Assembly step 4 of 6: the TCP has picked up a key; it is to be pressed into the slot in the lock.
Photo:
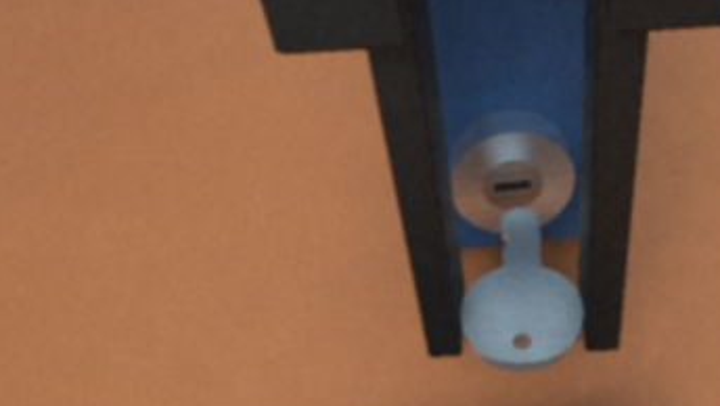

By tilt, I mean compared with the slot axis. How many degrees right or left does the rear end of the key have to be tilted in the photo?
6° right.
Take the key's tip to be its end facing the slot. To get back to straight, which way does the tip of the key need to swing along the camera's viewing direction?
Away from the camera
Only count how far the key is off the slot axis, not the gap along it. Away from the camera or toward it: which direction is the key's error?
Away from the camera.
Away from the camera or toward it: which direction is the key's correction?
Toward the camera.
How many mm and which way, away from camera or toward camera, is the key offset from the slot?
1 mm away from the camera.
